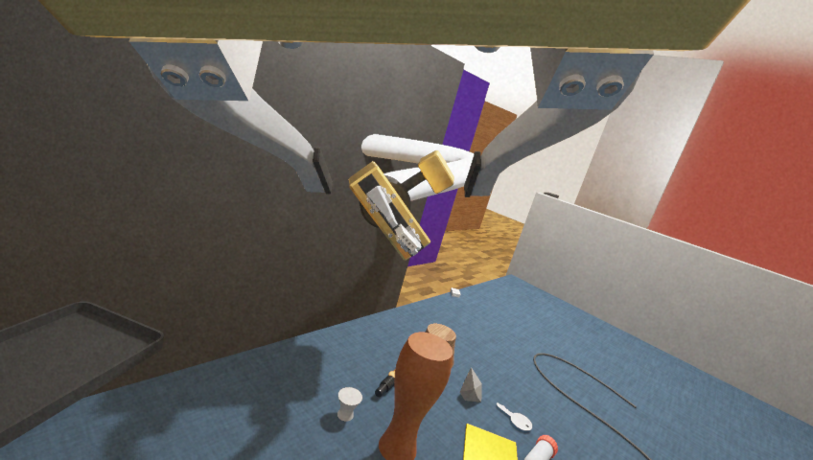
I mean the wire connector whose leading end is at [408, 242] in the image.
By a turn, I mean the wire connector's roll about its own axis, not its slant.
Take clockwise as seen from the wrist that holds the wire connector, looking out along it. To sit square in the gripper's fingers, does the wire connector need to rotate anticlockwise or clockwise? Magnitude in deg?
5.7° anticlockwise
